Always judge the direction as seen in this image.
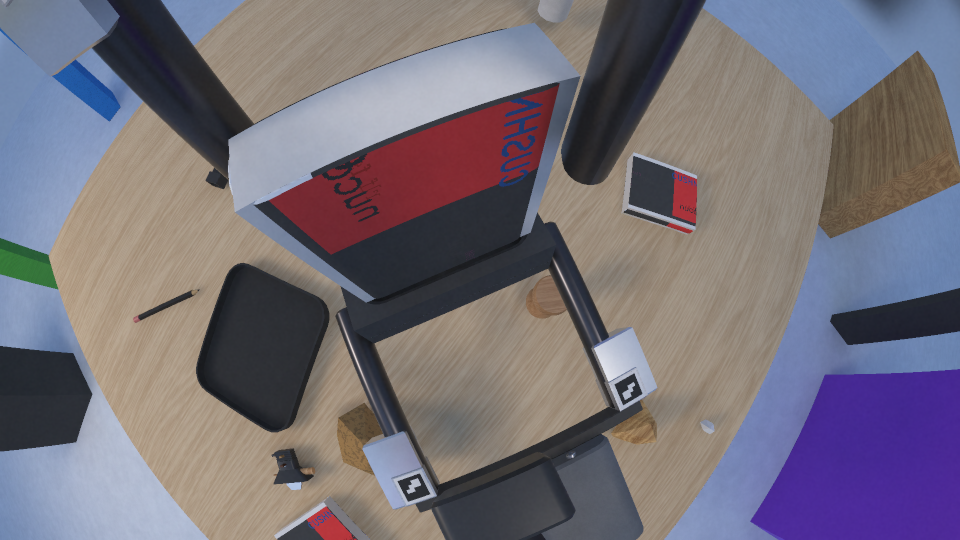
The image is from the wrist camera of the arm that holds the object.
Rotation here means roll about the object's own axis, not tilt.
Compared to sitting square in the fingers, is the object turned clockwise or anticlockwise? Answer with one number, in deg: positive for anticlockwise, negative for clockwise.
+23
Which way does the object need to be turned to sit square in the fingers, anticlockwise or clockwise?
clockwise
